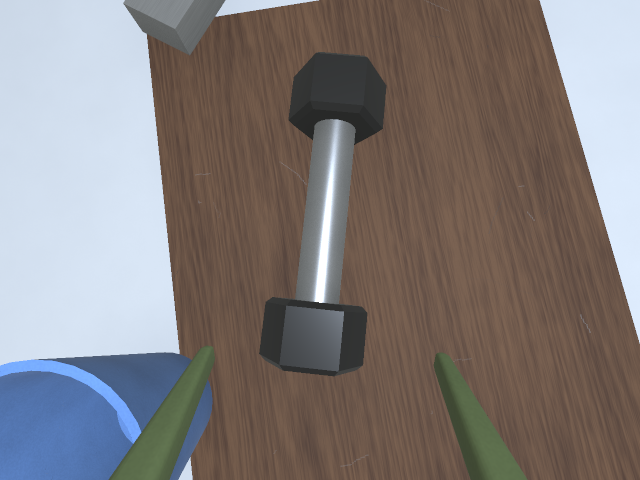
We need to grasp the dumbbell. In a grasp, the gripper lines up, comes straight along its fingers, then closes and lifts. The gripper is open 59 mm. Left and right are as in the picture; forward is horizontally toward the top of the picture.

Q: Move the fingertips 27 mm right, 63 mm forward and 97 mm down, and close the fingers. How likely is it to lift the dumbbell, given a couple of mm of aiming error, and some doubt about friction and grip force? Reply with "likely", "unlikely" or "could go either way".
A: unlikely

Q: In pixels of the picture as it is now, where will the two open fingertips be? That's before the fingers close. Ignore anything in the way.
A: [319, 209] and [426, 211]

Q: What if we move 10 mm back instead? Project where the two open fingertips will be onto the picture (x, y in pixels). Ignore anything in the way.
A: [212, 394] and [436, 401]

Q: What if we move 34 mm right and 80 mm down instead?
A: [334, 328] and [457, 331]

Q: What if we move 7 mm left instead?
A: [188, 353] and [408, 359]

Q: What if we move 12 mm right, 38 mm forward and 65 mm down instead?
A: [286, 245] and [415, 249]

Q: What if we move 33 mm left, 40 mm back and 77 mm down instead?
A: [188, 418] and [316, 422]

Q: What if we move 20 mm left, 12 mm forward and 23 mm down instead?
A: [177, 306] and [353, 311]

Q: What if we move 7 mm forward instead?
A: [215, 327] and [433, 333]

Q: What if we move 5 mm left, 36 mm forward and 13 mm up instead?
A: [184, 212] and [422, 217]
